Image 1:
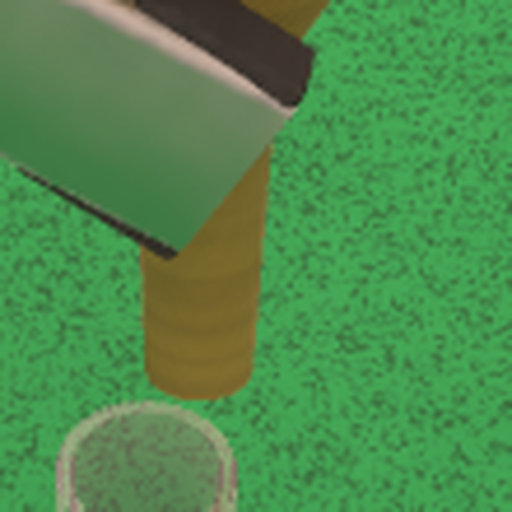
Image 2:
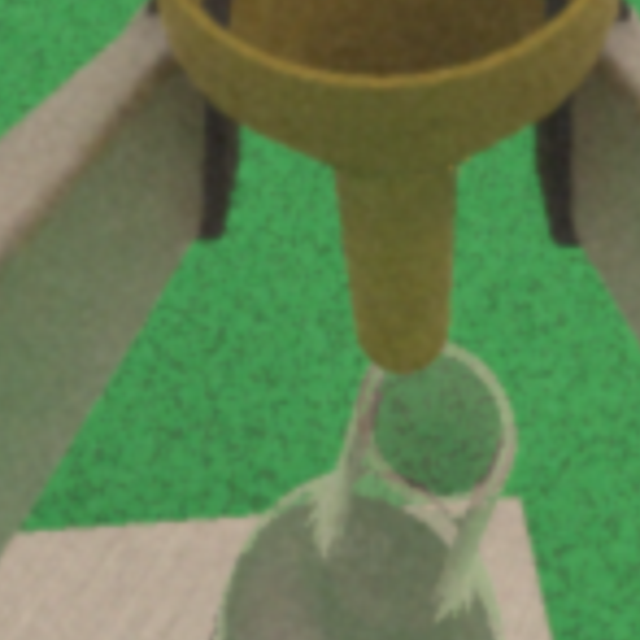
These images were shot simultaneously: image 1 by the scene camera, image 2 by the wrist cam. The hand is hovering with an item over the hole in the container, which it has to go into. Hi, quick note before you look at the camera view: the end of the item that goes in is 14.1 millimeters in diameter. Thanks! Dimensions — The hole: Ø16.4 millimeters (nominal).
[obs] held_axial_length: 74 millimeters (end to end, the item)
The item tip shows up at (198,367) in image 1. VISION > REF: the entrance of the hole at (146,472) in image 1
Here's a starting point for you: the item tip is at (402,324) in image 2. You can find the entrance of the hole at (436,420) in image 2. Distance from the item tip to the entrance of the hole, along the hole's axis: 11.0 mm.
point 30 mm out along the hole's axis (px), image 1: (153,284)
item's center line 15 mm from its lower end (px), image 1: (201,249)
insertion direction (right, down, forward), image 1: [0.02, 0.58, 0.82]
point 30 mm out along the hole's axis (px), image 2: (489,263)
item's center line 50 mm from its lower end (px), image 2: (390,45)
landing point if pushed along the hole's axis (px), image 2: (385,379)
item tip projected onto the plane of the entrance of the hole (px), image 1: (195,433)

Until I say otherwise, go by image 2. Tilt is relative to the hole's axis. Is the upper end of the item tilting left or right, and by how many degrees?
Left, 10 degrees

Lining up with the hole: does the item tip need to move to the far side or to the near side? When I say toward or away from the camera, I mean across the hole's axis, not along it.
near side

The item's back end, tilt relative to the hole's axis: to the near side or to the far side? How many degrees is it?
near side, 7 degrees

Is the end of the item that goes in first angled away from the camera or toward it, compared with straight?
away

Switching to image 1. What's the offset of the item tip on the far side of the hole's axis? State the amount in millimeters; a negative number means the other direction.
5.5

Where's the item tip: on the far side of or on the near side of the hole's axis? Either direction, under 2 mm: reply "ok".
far side
